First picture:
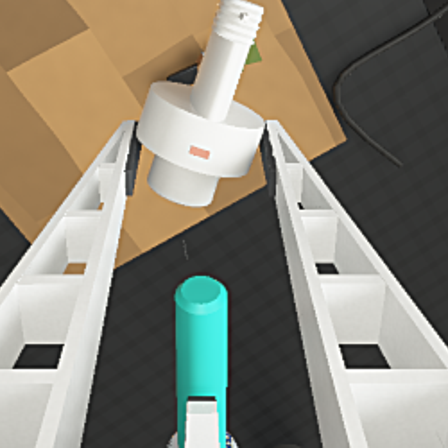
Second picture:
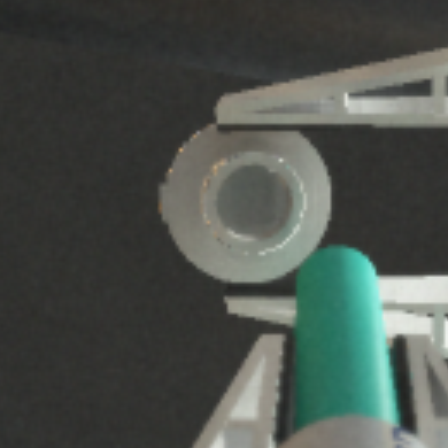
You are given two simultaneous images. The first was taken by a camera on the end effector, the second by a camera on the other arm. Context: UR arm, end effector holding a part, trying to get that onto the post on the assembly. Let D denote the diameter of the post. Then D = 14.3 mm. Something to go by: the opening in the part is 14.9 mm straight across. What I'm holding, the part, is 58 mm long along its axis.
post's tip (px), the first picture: (201, 289)
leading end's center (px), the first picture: (179, 189)
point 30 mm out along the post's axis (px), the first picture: (200, 191)
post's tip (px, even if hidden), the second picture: (336, 279)
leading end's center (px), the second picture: (254, 202)
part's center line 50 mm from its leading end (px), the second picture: (236, 191)
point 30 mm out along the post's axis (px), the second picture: (331, 212)
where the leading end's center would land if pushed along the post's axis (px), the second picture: (249, 249)
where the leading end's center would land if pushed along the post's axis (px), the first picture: (180, 253)

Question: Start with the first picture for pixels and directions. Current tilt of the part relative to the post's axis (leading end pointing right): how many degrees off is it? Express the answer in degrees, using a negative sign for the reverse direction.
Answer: -19

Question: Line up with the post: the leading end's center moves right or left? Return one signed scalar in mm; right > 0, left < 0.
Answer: 5.9

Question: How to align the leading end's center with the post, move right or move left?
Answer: right

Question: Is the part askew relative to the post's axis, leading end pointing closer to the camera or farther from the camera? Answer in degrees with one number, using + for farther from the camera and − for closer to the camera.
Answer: -8

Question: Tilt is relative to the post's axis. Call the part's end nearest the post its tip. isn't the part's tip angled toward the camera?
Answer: yes

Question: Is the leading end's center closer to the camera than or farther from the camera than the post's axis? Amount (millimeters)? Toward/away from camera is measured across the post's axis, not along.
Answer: farther, 15.3 mm

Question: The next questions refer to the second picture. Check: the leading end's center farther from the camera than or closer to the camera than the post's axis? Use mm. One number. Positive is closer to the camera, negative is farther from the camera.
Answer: 5.5

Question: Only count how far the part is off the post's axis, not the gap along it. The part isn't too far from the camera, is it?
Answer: No, it isn't.
